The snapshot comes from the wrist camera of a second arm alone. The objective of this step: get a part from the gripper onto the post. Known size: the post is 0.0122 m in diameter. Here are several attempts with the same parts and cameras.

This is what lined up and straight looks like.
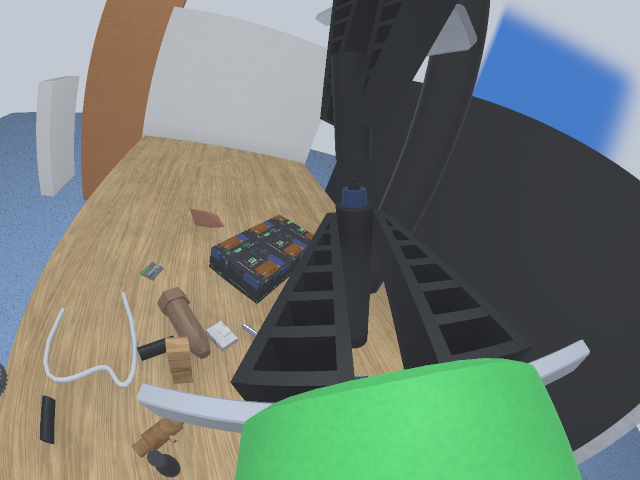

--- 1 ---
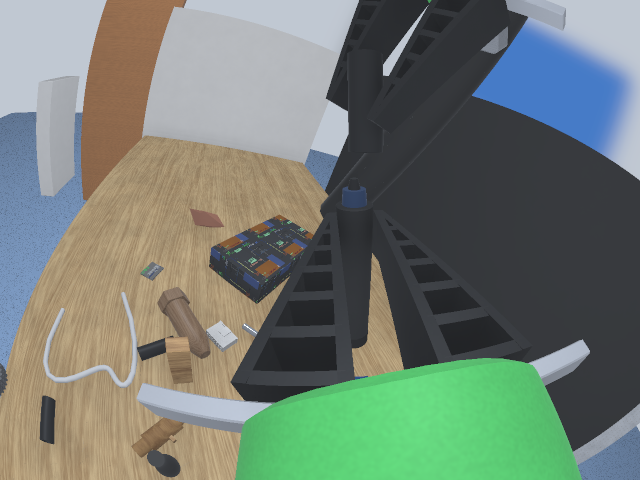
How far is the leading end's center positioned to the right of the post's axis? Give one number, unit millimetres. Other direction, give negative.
5.7
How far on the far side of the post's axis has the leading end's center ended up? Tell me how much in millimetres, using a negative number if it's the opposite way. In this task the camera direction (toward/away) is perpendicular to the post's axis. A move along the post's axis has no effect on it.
5.9
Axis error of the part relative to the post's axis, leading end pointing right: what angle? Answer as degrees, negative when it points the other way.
-1
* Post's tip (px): (354, 178)
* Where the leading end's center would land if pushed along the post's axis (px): (365, 175)
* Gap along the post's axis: 11.8 mm
